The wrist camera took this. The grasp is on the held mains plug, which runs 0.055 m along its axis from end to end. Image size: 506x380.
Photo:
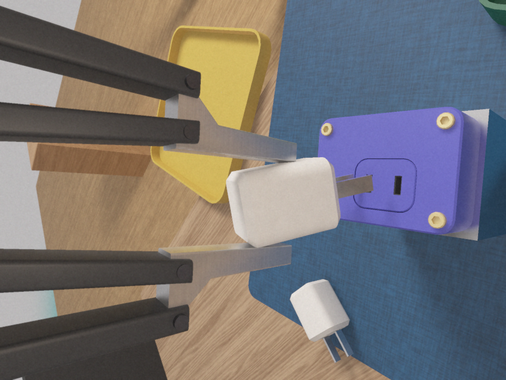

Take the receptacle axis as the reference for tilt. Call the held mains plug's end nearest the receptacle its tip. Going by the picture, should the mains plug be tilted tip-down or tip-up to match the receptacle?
tip-down
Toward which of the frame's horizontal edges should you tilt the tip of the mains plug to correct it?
Toward the bottom edge
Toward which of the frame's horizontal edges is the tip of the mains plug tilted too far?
Toward the top edge
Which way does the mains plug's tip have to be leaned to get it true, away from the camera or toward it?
Away
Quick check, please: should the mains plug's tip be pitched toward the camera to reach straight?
No
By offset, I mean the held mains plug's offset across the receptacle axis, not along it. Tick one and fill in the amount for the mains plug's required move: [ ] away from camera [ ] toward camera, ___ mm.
Toward camera, 6 mm
